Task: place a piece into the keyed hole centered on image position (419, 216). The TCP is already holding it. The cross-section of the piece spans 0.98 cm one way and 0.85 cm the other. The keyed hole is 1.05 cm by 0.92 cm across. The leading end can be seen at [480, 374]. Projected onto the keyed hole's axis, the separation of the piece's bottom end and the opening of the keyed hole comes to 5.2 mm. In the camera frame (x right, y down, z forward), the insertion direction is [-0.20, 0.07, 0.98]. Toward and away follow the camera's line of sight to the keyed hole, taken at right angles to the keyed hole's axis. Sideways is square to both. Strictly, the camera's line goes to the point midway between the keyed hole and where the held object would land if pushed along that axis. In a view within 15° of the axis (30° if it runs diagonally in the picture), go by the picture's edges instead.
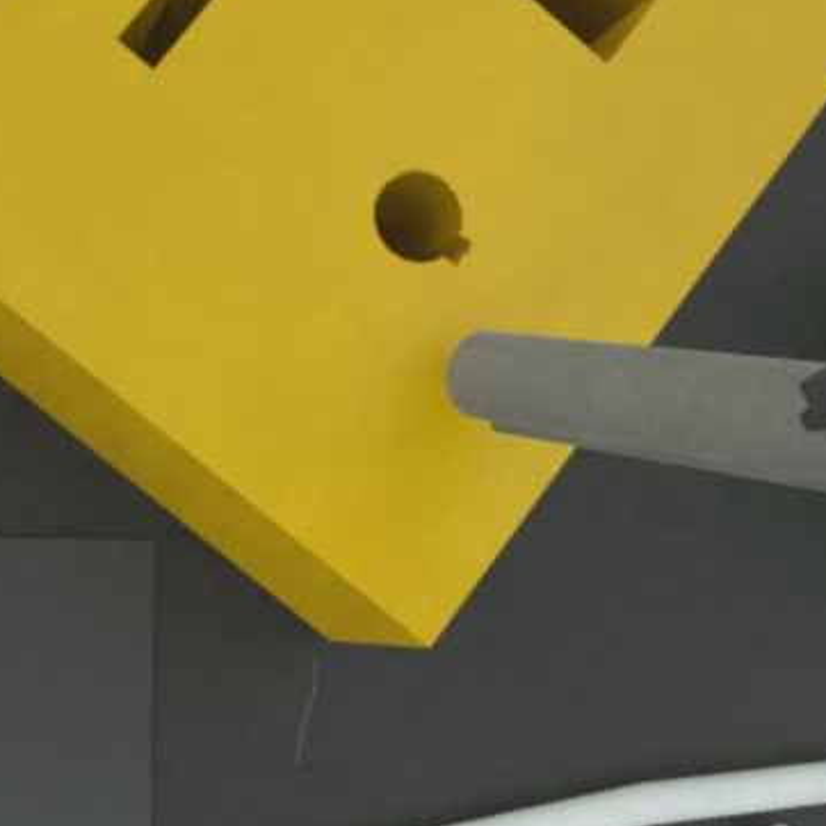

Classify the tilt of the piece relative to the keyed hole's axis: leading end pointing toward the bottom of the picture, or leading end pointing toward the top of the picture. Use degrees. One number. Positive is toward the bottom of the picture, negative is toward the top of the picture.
-18
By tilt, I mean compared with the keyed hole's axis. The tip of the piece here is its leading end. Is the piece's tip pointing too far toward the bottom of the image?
No
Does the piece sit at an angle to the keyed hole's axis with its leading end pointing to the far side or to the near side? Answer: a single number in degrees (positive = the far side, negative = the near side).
-9
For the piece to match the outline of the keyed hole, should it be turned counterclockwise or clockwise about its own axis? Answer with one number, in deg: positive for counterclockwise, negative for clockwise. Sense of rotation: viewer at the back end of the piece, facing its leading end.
22
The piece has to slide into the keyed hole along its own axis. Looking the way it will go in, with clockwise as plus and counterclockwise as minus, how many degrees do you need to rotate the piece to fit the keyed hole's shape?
-22°
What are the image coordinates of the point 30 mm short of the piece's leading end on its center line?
[709, 405]
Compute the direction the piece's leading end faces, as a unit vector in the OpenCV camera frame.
[-0.47, -0.14, 0.87]
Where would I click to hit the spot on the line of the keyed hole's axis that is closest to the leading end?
[436, 204]
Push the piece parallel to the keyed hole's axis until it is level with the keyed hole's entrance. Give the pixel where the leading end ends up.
[461, 381]
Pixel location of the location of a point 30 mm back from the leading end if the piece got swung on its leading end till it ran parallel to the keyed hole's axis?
[619, 322]
